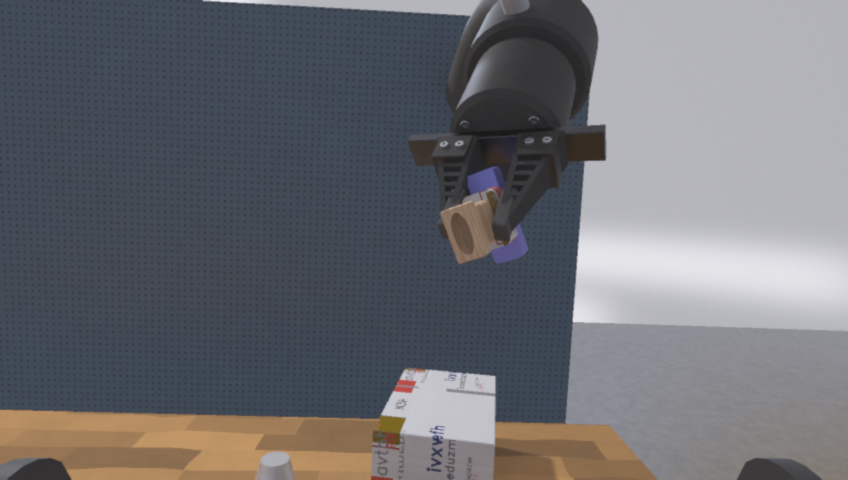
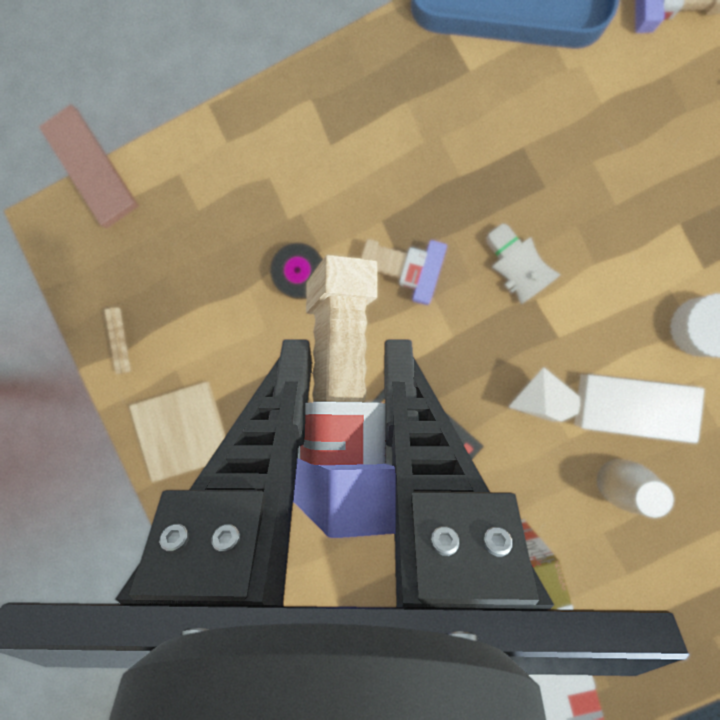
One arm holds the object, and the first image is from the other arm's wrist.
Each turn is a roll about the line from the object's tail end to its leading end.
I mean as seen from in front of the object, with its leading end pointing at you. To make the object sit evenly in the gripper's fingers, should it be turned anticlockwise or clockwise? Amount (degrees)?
clockwise, 19 degrees
